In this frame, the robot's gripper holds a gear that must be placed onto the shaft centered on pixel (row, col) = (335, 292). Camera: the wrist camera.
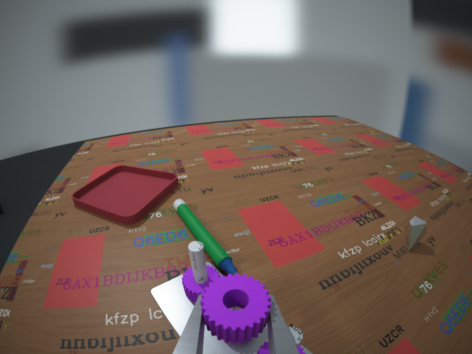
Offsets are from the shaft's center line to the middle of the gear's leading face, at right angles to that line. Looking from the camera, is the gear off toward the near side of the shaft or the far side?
Far side

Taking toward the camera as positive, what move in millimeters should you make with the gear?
2.1 mm

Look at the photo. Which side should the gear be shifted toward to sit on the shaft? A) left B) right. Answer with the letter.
B

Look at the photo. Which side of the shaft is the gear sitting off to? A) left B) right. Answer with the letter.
A

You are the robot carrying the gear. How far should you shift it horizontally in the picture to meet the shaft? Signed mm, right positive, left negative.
+31.3 mm
